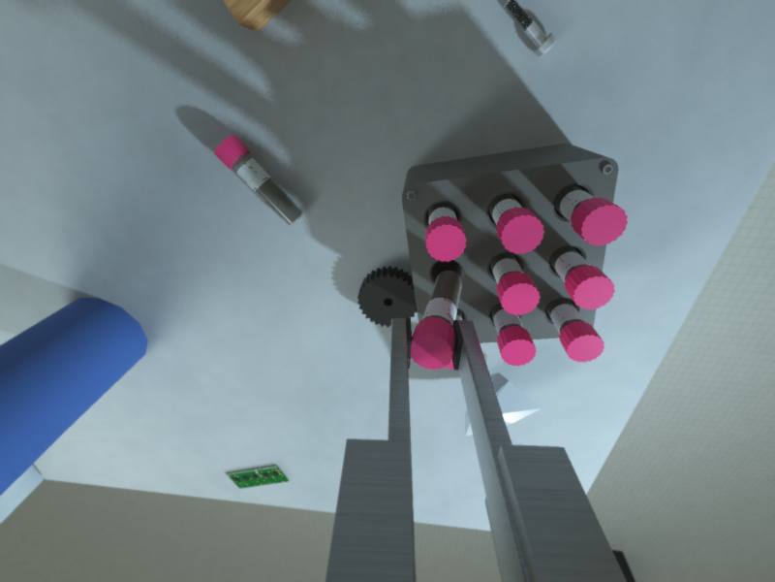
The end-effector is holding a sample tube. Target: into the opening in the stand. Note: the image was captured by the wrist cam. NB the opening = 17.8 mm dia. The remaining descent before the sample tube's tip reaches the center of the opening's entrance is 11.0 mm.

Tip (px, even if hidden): (449, 281)
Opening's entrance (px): (446, 273)
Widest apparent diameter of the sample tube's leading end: 24 px
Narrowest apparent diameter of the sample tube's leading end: 21 px
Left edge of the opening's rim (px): (431, 275)
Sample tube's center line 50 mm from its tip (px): (435, 332)
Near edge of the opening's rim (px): (444, 259)
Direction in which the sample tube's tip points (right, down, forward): [0.27, -0.47, 0.84]
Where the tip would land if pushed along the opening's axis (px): (448, 272)
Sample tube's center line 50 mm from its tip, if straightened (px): (456, 335)
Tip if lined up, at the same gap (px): (447, 282)
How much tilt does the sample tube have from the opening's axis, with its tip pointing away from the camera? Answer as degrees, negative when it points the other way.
2.4
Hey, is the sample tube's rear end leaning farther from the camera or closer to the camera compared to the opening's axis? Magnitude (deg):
Closer, 2.4°
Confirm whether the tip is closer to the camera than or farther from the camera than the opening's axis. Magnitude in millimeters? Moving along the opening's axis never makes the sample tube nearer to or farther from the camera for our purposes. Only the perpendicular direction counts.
Closer, 0.4 mm
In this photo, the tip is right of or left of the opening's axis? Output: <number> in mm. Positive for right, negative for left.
0.9
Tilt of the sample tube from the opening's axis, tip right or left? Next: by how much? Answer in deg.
Right, 10.4°
